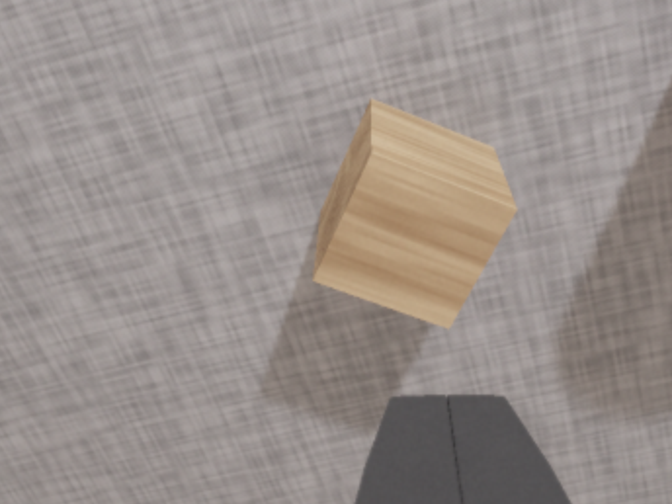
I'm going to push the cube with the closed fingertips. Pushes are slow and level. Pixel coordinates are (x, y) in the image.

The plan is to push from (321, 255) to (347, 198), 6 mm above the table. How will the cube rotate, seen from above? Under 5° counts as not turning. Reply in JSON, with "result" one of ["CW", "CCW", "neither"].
{"result": "CW"}
